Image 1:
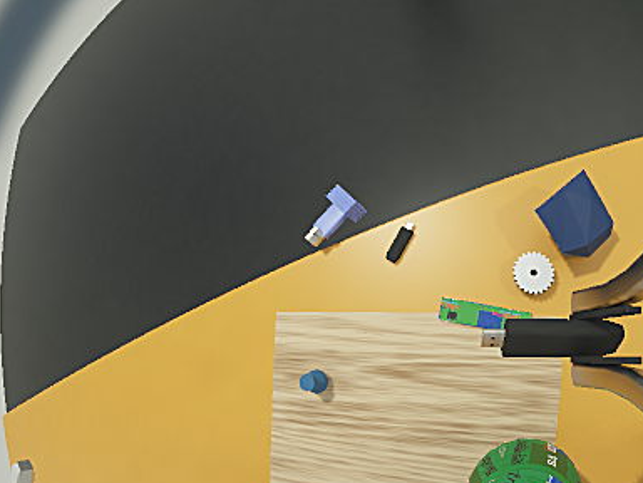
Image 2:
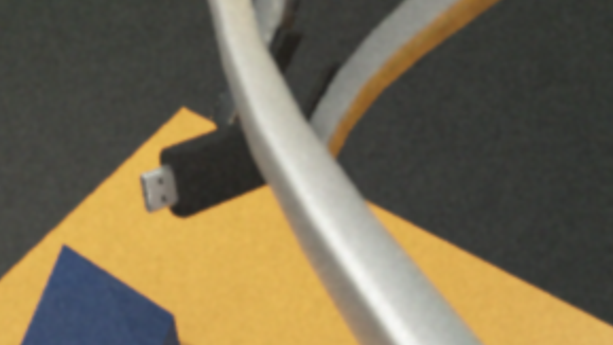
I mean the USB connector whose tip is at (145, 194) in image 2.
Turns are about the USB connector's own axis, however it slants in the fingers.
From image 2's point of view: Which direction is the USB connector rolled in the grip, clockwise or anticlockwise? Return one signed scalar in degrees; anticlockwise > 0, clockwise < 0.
31.9
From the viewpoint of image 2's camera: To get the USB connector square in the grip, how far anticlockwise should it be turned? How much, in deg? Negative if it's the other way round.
-31.9
